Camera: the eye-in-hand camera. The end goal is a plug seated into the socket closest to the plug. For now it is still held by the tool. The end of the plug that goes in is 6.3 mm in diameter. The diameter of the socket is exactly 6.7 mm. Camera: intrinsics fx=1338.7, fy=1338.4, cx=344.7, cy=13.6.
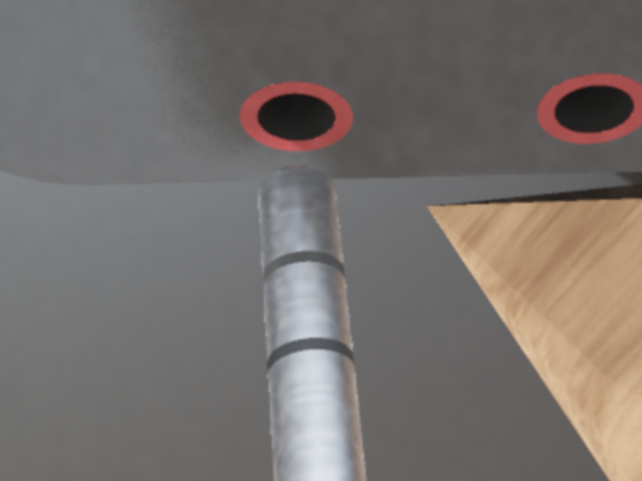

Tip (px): (296, 182)
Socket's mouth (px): (296, 117)
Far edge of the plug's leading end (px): (295, 198)
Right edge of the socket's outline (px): (335, 118)
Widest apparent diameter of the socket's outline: 79 px
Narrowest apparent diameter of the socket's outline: 48 px
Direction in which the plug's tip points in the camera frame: [-0.09, -0.71, 0.70]
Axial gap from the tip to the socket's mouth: 5.9 mm
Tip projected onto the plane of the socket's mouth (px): (297, 124)

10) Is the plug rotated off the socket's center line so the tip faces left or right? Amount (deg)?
Left, 5 deg

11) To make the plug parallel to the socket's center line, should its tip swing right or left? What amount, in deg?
Right, 5 deg

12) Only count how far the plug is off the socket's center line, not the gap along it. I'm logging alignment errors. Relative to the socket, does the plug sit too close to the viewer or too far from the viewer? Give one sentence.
It sits too far from the viewer.

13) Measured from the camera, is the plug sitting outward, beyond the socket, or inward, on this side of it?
Outward

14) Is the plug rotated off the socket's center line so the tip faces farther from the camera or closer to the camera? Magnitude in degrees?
Farther, 3 deg

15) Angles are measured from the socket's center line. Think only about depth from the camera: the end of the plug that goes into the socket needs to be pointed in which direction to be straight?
Toward the camera
